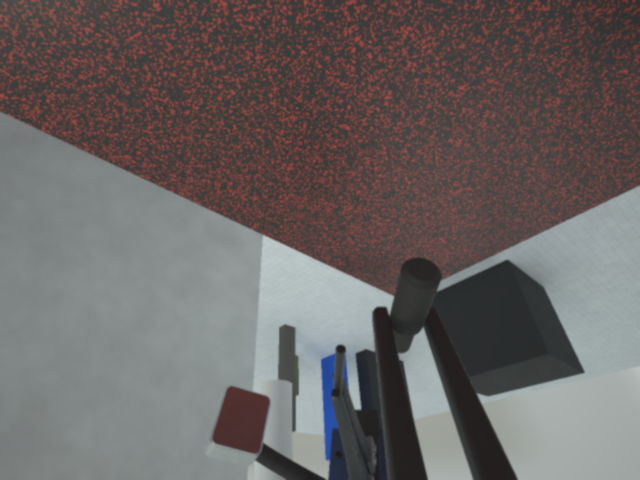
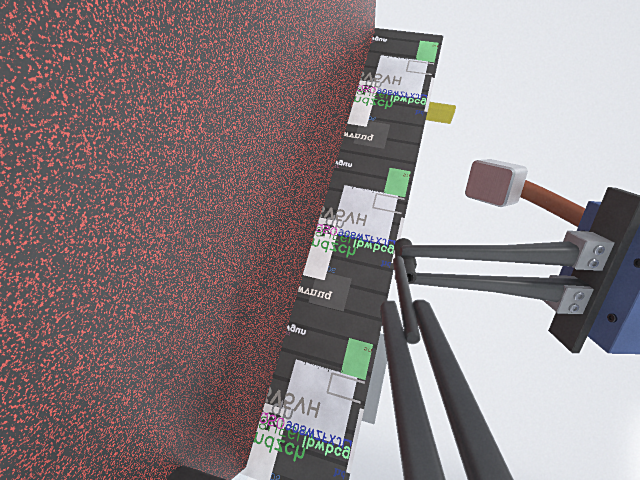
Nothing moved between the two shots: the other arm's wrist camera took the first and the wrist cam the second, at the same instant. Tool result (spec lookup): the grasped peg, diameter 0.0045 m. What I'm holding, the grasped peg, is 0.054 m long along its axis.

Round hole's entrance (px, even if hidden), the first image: (398, 343)
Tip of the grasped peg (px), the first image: (340, 348)
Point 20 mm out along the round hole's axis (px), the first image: (391, 367)
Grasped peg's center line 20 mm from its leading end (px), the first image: (339, 370)
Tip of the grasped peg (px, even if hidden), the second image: (398, 260)
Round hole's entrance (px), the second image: (408, 277)
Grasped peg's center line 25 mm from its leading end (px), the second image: (403, 289)
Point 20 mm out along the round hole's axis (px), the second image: (411, 298)
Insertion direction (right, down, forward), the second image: [0.14, -0.38, 0.91]
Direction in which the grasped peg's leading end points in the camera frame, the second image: [0.12, -0.38, 0.92]
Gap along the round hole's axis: 23.3 mm
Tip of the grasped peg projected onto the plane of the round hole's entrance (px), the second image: (395, 240)
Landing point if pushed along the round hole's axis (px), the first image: (343, 319)

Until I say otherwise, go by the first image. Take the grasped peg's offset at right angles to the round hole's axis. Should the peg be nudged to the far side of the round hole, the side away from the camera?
No

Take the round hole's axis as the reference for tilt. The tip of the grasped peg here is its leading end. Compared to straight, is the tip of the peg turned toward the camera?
No

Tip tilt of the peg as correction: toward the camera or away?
As correction, the tip should be tilted 1.7° toward the camera.

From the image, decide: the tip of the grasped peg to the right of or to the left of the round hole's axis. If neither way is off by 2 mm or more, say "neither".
Left

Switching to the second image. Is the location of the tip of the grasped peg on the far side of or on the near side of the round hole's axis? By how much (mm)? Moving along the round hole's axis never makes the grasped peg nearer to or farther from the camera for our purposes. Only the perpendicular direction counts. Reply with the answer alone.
21.6 mm to the near side

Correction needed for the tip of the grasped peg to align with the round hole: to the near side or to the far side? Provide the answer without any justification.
Far side
